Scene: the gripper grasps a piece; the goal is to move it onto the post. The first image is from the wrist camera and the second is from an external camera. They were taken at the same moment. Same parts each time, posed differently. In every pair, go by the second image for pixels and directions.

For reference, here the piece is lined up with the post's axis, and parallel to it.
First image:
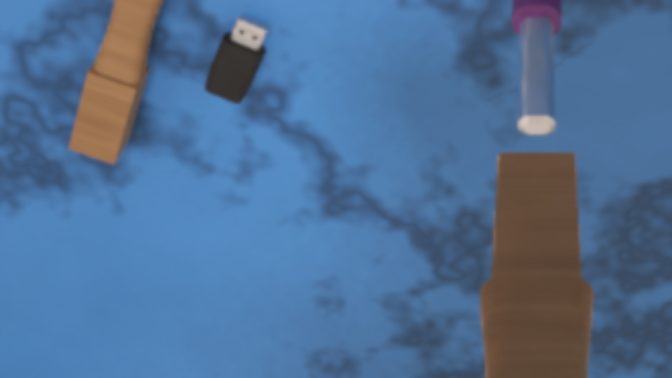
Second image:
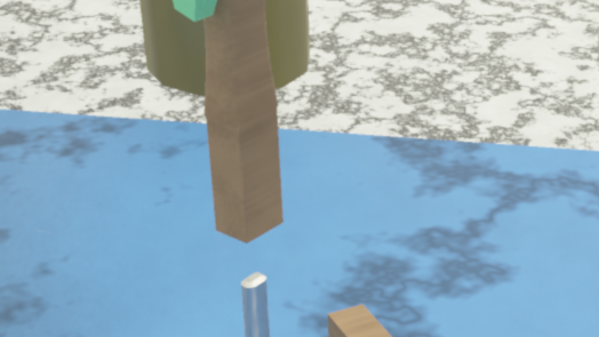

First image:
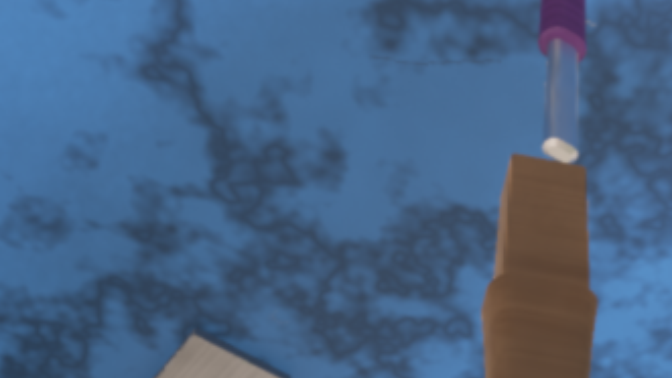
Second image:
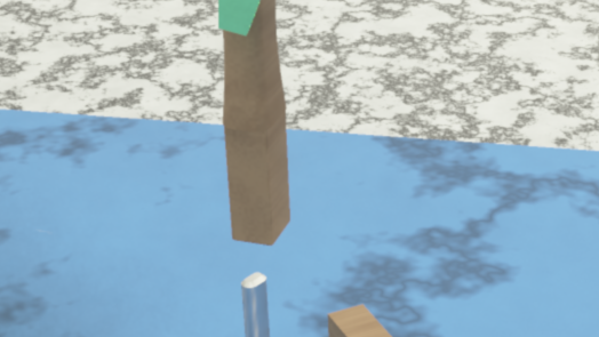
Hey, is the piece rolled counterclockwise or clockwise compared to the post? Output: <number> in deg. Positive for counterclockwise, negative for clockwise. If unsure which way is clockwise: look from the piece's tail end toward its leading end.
22
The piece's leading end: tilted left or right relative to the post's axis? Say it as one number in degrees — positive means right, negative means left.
0
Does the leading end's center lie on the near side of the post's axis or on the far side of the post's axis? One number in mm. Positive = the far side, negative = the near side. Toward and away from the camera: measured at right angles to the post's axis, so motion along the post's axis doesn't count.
1.8
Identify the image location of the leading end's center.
[261, 230]
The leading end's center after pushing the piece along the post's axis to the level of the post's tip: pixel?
[264, 271]

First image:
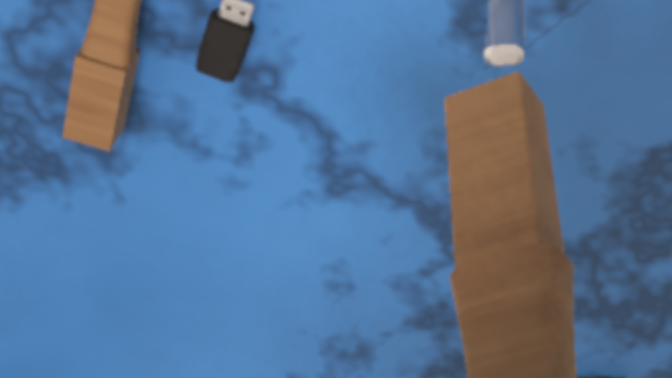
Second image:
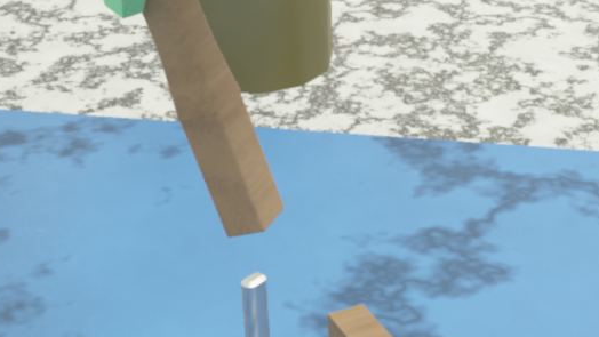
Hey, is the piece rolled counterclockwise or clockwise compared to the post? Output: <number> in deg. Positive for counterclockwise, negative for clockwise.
21
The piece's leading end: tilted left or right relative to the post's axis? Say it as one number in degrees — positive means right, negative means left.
17
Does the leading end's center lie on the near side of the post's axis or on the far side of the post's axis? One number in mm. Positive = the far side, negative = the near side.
-0.3
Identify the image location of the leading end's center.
[256, 222]
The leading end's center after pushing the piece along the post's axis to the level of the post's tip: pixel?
[260, 277]

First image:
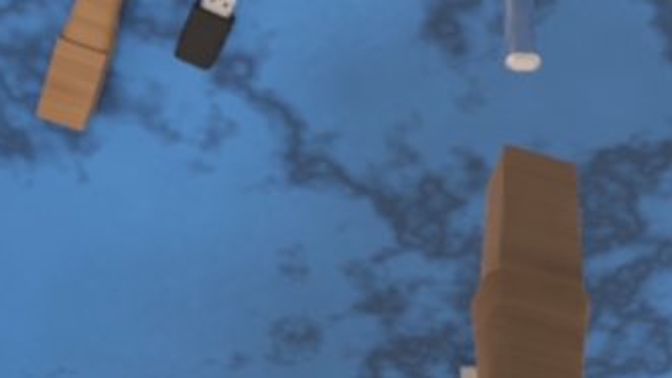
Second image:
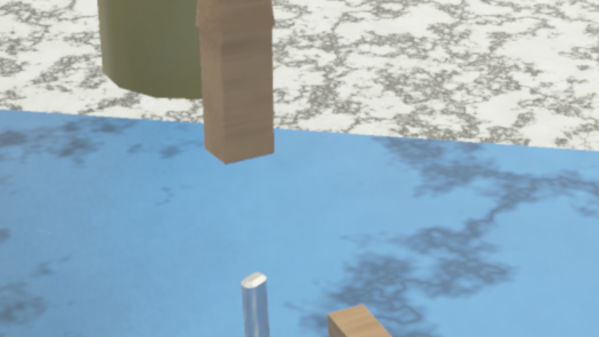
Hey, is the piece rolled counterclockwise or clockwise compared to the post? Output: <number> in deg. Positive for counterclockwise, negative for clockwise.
-18
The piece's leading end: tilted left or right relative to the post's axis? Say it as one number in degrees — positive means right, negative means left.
-2
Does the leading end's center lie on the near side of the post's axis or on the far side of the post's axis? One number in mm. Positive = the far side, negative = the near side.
1.0
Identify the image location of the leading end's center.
[239, 151]
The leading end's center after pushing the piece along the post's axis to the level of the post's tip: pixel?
[248, 274]

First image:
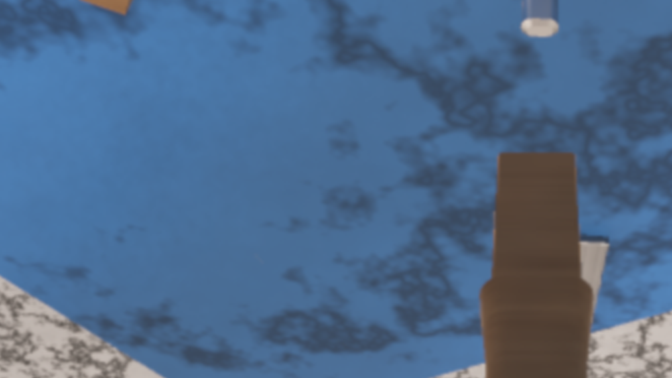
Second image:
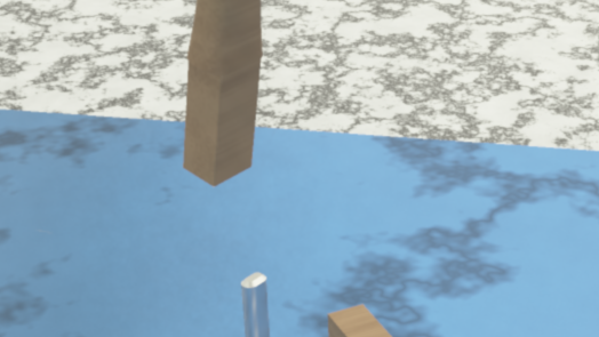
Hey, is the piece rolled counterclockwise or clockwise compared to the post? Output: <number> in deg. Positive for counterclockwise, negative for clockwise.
0
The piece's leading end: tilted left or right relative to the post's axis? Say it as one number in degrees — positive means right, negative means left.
-7
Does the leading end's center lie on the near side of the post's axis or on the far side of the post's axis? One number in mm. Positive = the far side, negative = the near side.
5.2
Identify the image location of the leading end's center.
[217, 167]
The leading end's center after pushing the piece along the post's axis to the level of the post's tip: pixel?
[225, 264]

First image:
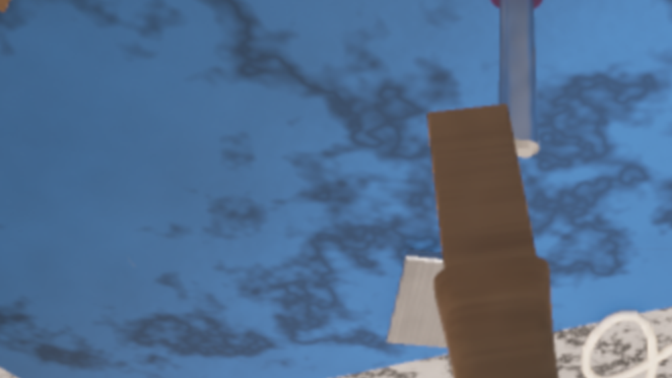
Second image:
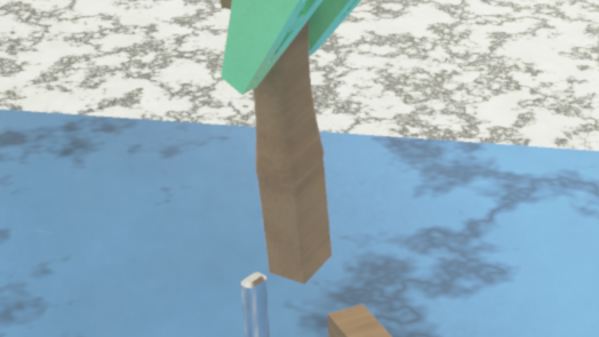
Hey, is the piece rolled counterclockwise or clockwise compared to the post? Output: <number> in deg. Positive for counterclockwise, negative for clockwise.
8
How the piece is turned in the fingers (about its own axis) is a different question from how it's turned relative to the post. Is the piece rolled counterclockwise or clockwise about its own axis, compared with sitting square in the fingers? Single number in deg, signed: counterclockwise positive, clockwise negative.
0
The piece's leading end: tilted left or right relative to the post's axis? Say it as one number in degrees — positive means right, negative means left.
3
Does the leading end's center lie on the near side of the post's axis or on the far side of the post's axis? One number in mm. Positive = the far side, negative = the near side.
1.3
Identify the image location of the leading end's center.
[301, 264]
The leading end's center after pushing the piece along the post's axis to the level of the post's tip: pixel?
[301, 270]
